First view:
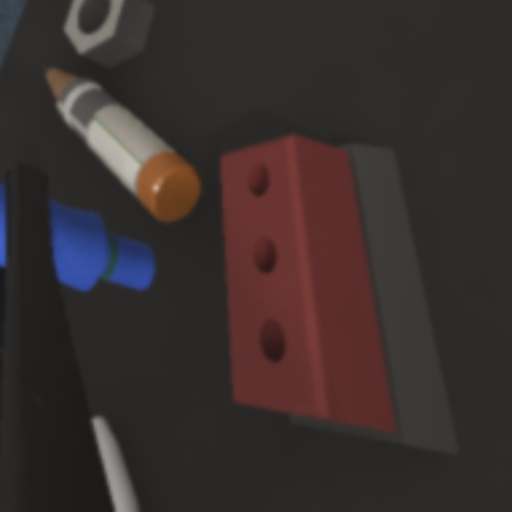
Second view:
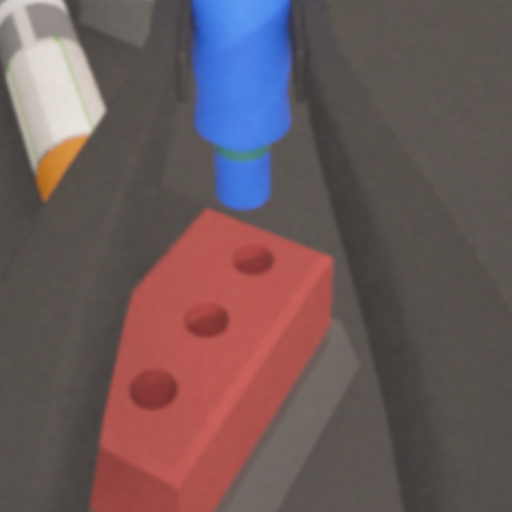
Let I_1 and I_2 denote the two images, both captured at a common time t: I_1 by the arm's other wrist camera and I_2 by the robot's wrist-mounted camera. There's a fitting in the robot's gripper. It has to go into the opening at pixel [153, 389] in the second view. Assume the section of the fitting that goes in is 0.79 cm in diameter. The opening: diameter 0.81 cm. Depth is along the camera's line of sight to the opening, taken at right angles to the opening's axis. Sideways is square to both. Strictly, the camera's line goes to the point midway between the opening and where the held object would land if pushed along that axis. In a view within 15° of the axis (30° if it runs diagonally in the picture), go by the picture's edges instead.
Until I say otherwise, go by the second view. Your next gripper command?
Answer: Tilt the fitting's rear end 2° toward the camera, pivoting on its tip. Shift the fitting 14.9 mm left and 2.7 mm away from the camera. Then push it straight in.
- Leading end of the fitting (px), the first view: (144, 267)
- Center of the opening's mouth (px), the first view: (272, 340)
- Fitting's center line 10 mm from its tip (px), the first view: (99, 254)
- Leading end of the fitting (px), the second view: (243, 192)
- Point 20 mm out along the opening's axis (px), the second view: (147, 298)
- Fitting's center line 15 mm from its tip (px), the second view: (242, 104)
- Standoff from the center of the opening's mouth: 42.5 mm
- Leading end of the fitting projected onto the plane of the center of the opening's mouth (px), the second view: (245, 398)
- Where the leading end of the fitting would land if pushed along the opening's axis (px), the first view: (315, 309)

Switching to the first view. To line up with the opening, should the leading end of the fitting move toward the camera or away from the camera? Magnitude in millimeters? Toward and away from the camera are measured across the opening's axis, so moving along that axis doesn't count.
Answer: Away, 13.1 mm
